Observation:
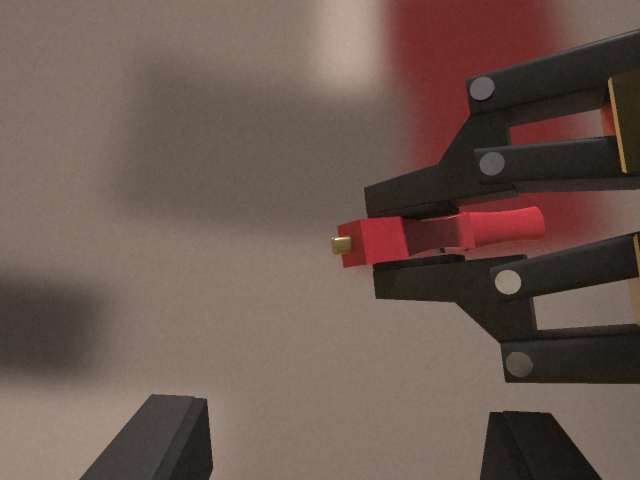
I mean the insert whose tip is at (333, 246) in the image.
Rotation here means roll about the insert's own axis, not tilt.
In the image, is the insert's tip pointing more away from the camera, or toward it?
toward
